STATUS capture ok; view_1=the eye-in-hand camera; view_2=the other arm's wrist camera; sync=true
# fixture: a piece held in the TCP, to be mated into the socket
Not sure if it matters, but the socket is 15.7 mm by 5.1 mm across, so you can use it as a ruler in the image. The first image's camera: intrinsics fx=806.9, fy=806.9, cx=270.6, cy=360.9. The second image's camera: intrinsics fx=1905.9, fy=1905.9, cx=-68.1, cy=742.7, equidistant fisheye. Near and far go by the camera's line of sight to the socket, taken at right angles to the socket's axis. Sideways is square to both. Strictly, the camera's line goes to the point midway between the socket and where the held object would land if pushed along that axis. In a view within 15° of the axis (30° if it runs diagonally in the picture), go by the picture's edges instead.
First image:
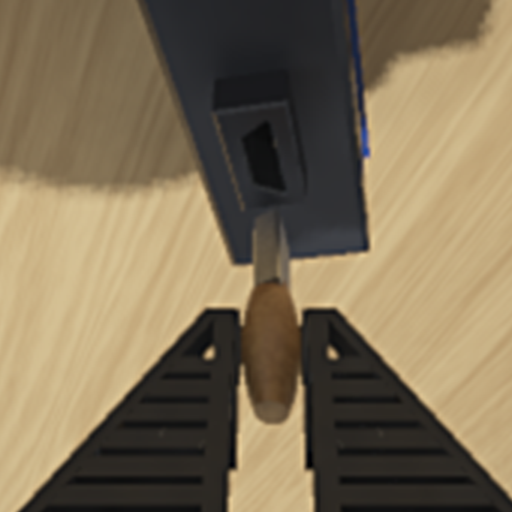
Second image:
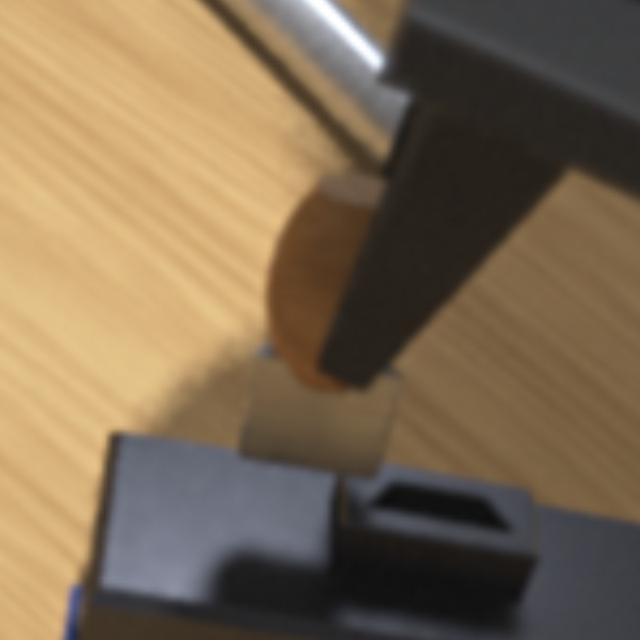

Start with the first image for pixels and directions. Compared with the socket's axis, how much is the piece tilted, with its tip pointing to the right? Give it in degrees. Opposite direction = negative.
0
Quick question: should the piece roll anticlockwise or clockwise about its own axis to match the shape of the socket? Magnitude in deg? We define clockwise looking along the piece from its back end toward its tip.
2° anticlockwise
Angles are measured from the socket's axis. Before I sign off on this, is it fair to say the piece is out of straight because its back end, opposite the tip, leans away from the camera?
Yes
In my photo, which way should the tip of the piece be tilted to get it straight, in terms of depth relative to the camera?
Away from the camera
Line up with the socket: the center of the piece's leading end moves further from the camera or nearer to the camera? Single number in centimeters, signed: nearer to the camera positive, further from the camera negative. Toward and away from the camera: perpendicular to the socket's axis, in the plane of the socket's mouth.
1.5
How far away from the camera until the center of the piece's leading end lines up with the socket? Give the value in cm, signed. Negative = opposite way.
-1.5
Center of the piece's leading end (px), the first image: (271, 234)
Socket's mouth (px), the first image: (262, 161)
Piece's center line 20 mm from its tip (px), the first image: (271, 333)
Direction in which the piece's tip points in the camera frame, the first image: [0.00, -0.88, 0.48]
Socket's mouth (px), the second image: (440, 504)
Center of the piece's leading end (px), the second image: (308, 456)
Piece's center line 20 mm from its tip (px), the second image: (338, 308)
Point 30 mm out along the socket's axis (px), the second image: (512, 284)
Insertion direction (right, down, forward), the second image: [-0.06, 0.64, 0.76]
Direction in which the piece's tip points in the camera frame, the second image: [-0.02, 0.65, 0.76]
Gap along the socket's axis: 0.2 cm
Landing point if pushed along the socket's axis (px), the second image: (304, 472)
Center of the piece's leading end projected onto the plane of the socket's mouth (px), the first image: (271, 225)
